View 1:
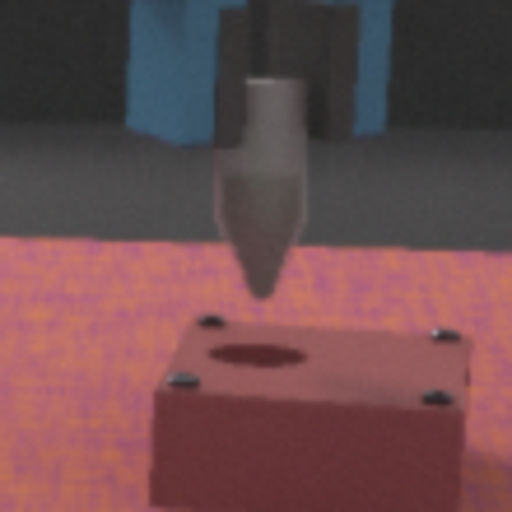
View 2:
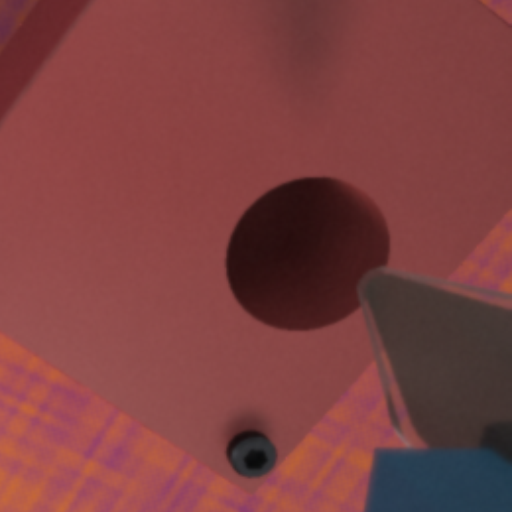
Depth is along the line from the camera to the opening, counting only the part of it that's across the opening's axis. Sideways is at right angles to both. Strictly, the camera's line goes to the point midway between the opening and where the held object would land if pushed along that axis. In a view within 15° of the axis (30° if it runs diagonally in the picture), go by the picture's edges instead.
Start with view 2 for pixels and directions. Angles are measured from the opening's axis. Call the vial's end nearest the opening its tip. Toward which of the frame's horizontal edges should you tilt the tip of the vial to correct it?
Toward the bottom edge

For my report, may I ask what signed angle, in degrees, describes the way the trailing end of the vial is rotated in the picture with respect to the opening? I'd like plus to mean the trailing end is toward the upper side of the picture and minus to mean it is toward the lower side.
-7°

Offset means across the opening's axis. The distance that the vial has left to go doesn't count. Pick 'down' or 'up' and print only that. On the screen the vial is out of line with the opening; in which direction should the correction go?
down

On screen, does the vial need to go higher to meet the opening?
No

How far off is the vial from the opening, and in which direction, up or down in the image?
1.7 mm up
